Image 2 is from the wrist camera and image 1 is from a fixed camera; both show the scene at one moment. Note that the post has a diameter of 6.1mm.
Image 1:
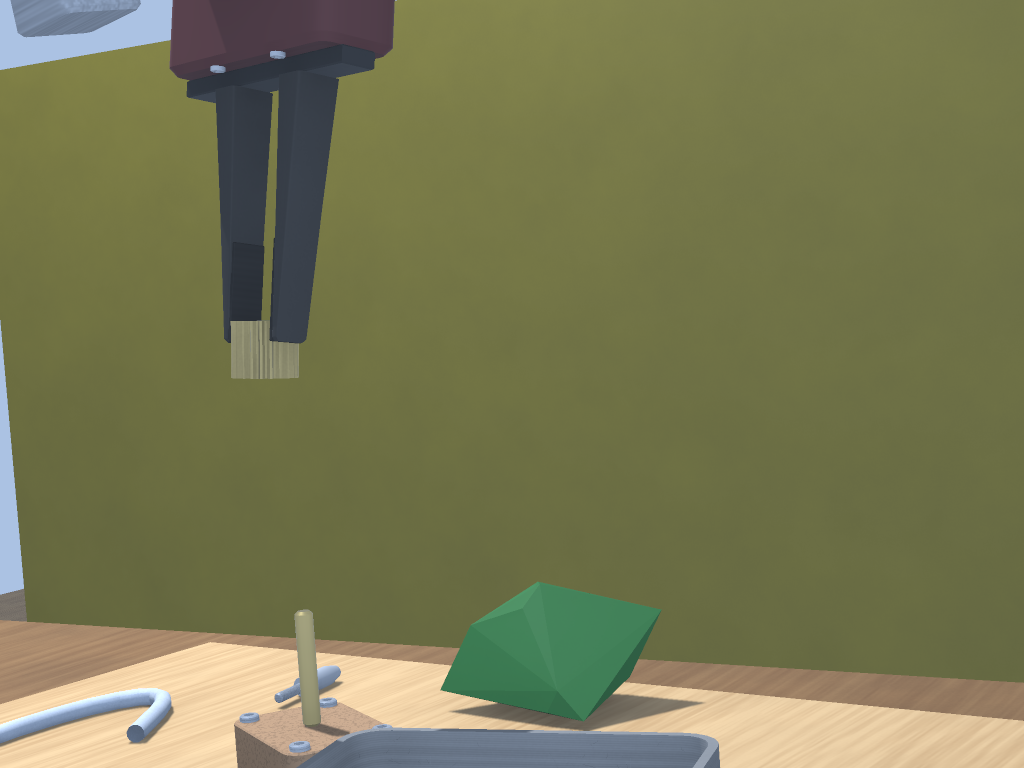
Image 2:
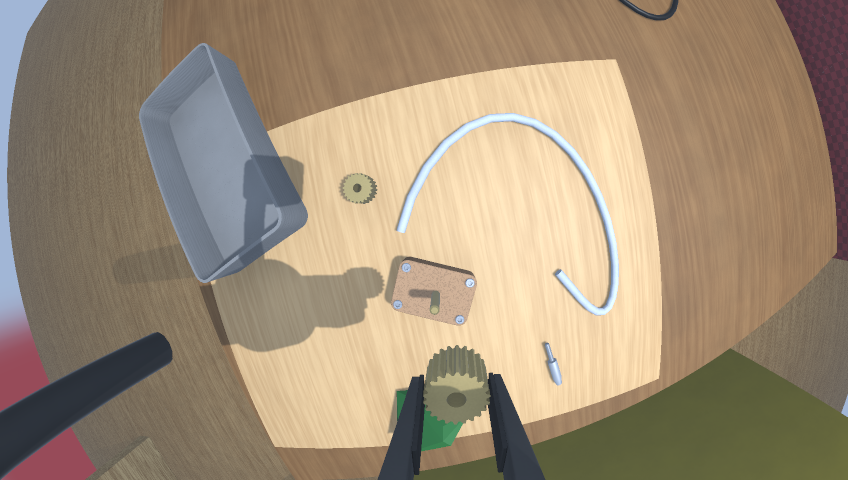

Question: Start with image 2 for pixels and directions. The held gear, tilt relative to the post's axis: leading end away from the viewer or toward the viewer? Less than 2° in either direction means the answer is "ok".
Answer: Toward

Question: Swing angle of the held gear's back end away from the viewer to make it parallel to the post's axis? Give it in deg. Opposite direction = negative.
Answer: -3.7

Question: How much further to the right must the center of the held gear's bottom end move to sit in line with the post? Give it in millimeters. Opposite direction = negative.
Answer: -10

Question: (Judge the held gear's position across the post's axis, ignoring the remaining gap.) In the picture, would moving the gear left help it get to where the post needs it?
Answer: Yes

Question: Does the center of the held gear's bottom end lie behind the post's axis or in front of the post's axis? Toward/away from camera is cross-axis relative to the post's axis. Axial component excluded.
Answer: In front

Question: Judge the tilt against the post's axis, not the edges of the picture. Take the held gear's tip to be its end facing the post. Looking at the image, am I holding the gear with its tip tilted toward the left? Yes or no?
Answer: No

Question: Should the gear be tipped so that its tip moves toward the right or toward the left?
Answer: Its tip should move toward the left.
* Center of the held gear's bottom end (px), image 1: (265, 377)
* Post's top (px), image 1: (303, 610)
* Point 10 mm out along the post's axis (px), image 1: (300, 580)
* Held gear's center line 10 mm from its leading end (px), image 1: (264, 347)
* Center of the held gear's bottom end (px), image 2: (456, 370)
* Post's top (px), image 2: (434, 310)
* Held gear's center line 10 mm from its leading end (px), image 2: (456, 385)
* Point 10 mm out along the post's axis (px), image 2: (434, 315)
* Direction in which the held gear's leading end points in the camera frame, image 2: [0.10, -0.17, 0.98]
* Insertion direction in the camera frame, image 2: [0.07, -0.11, 0.99]
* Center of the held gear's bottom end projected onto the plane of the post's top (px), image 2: (451, 309)
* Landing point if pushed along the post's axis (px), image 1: (283, 608)

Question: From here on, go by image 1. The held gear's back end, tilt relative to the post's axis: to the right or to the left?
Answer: Right

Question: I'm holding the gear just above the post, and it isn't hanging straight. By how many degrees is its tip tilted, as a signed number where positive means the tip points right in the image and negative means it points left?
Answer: -4.0°
